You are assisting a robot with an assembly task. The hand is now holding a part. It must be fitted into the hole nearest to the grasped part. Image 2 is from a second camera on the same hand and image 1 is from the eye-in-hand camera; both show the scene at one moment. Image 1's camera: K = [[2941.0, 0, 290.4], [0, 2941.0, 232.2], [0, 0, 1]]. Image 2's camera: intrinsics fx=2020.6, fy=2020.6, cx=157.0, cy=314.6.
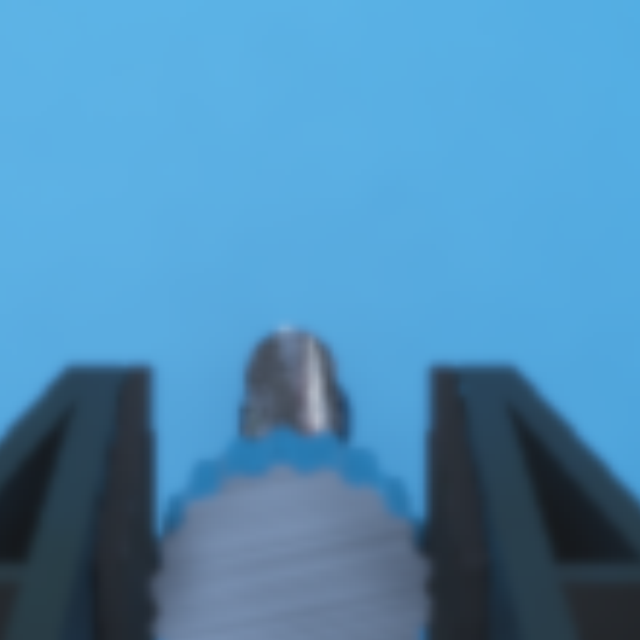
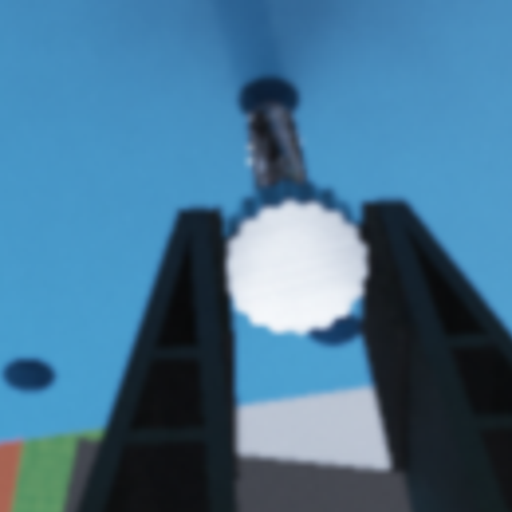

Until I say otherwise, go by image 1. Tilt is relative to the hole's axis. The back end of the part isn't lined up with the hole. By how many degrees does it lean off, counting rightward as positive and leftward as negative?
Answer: -2°
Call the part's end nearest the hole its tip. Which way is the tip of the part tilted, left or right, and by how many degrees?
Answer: Right, 2 degrees
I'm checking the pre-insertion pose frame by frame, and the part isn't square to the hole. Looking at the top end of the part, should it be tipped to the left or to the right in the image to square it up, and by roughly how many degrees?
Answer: To the right, about 2°
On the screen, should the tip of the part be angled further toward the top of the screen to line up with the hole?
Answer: No
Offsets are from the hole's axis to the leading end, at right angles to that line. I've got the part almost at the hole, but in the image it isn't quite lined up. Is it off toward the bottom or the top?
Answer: top
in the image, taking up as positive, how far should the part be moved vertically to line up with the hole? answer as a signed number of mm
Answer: -2.6 mm
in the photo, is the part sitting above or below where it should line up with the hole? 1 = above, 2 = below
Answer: 1
